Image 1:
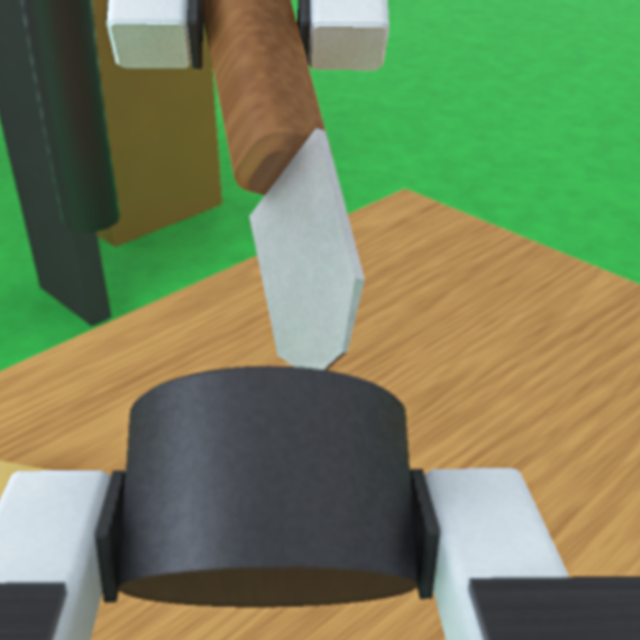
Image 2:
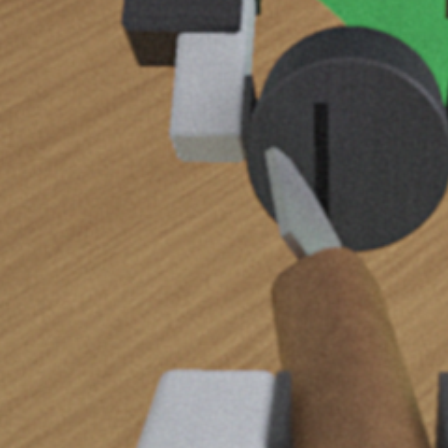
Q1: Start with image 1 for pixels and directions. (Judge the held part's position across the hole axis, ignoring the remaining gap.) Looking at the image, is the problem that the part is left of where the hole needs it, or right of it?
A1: It's right of it.
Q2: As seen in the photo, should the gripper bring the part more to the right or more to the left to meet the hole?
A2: It should bring it more to the left.
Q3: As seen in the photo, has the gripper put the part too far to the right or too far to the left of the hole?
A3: It has put it too far to the right.
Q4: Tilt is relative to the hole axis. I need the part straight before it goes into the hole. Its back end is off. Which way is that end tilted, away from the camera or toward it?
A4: Away from the camera.
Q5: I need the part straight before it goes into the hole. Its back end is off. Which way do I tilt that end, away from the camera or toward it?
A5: Toward the camera.
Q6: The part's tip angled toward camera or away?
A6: toward
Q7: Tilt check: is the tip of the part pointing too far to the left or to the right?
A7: right
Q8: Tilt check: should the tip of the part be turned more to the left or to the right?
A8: left
